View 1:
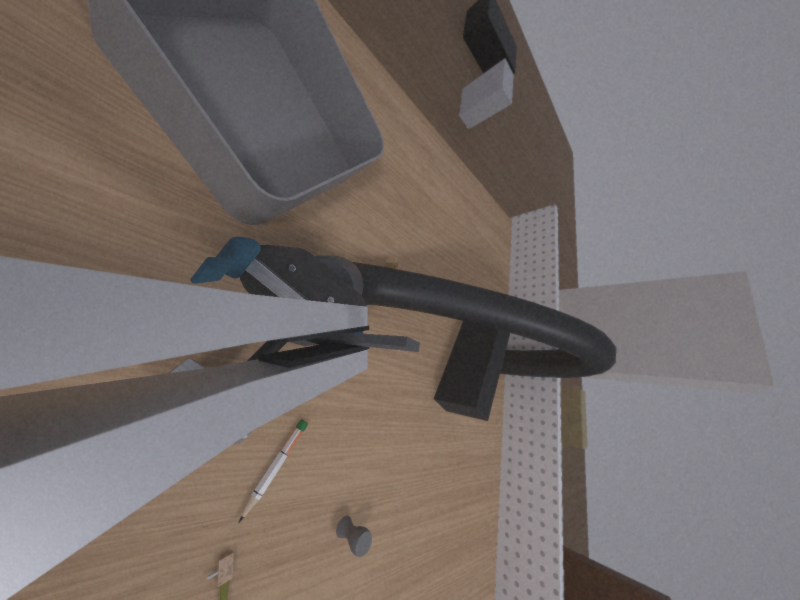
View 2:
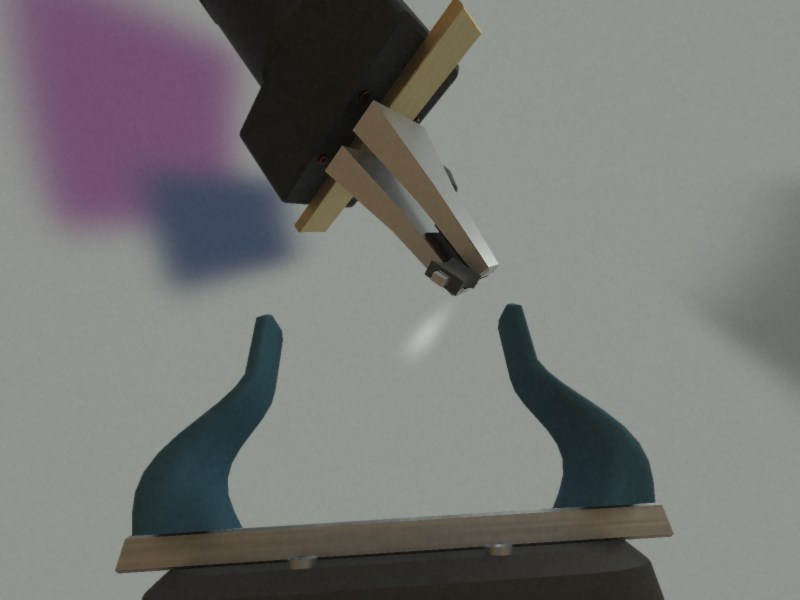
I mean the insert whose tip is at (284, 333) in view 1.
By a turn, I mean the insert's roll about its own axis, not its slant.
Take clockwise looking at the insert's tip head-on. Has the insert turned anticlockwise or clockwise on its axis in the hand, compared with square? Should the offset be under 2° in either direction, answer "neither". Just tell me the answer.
Anticlockwise
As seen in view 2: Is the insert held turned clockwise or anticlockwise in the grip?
Anticlockwise
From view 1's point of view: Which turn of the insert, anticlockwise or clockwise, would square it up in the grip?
Anticlockwise
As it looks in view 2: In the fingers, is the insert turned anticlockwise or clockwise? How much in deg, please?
21° anticlockwise
